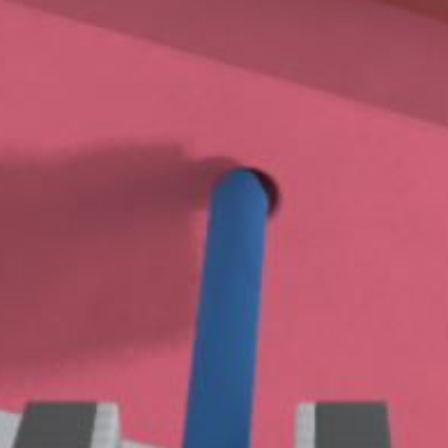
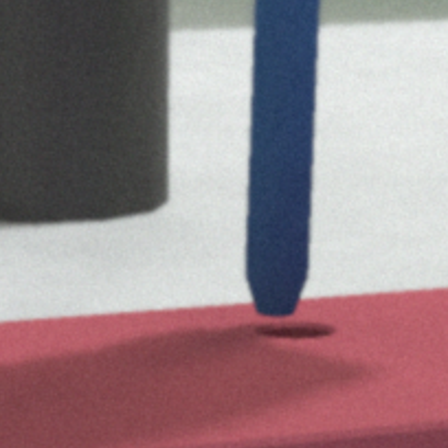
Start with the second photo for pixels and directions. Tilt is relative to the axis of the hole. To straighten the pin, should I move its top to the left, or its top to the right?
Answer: Top to the left
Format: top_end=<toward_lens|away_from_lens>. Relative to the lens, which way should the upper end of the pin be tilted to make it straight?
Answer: top_end=away_from_lens
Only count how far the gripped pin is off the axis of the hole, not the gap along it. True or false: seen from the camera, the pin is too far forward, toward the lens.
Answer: False
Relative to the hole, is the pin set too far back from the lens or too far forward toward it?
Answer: Too far back from the lens, 1.8 mm.
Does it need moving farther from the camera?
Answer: No.
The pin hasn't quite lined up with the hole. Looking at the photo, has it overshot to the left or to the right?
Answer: It has overshot to the left.
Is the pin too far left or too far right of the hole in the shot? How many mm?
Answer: Left, 2.2 mm
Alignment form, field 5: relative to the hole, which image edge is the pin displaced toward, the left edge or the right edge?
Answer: Left edge
